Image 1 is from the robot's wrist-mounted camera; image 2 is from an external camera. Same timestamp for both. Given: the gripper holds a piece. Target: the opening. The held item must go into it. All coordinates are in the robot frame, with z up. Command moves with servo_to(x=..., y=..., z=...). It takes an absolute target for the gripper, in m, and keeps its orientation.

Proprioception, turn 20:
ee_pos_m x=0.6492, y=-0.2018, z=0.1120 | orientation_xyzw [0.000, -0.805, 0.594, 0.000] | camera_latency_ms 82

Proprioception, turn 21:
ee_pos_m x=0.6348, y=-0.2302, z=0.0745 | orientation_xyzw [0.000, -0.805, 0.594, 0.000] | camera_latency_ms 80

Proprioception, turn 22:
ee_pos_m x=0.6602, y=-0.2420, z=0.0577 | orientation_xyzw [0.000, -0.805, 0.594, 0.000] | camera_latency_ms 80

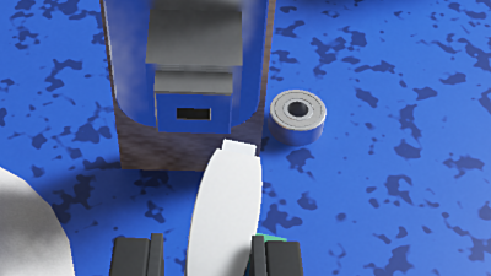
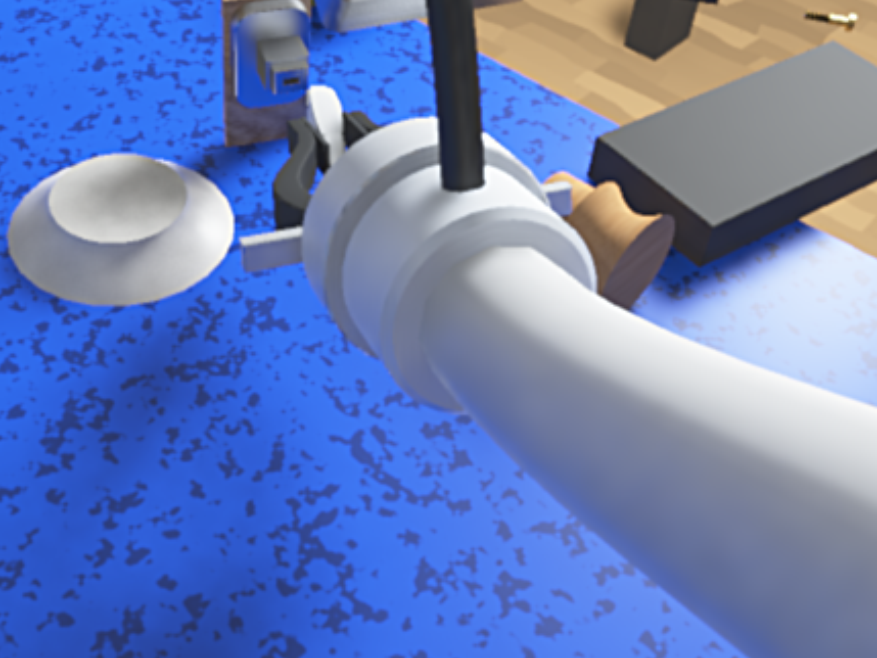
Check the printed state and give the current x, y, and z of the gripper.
x=0.6602, y=-0.2420, z=0.0577
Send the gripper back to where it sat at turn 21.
servo_to(x=0.6348, y=-0.2302, z=0.0745)
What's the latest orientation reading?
[0.000, -0.805, 0.594, 0.000]
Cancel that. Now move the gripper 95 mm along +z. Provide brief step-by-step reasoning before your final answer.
Now at x=0.6602, y=-0.2420, z=0.0577
Move by x=0.0000, y=0.0000, z=0.0950
x: 0.6602 + 0.0000 = 0.6602
y: -0.2420 + 0.0000 = -0.2420
z: 0.0577 + 0.0950 = 0.1527
=> servo_to(x=0.6602, y=-0.2420, z=0.1527)
